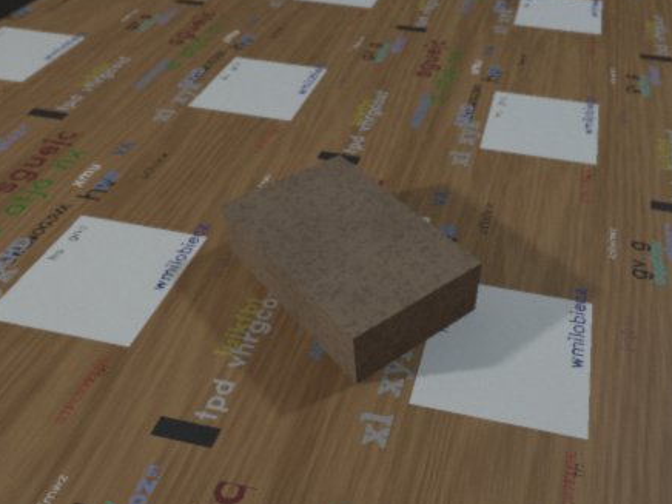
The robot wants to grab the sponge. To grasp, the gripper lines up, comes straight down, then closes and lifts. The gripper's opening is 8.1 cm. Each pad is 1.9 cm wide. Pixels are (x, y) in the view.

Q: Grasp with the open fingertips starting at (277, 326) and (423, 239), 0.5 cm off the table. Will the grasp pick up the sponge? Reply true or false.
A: true
